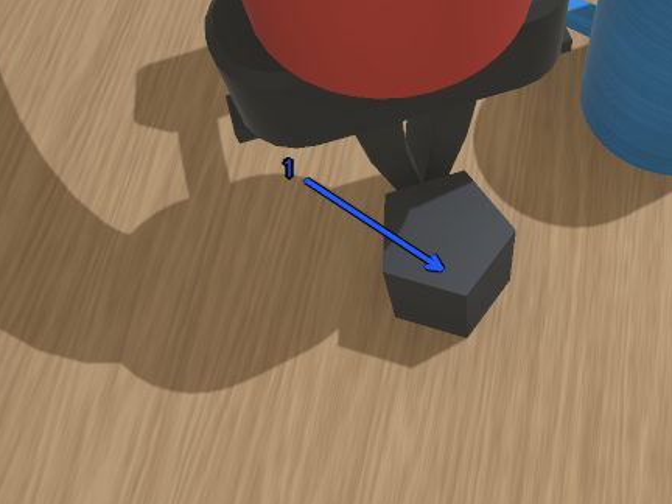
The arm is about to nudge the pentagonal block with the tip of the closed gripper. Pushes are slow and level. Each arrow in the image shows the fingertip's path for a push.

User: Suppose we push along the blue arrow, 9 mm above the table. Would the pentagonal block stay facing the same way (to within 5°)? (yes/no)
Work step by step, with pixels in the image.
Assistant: The push goes from (307, 180) to (440, 268).
In the image, it goes mostly right.
The center of mass is at (445, 258). Projected to the push's height, it's at (446, 271).
The push's line passes through the center of mass.
Pushing right, through the center of mass, slides it with almost no turn.
Answer: yes
